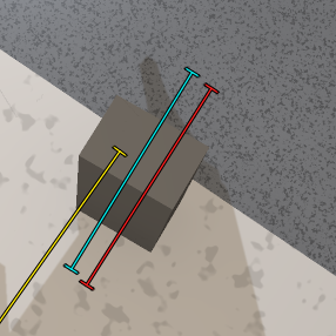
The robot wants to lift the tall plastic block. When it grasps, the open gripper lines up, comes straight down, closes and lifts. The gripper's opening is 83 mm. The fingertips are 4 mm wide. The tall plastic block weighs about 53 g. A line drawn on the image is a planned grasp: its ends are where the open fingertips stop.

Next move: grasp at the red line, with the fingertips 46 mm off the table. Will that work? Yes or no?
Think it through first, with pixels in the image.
Open fingertips: [86, 285] and [211, 88]
Way in: clear.
The fingers overlap it by 27 mm from their tips.
Width at the pads: 23 mm
Once gripped, the pads press on it head-on.
Weight: about 53 g
Center of mass: [135, 181], 6 mm horizontally from the middle of where it's gripped
The pads can hold that.
Answer: Yes
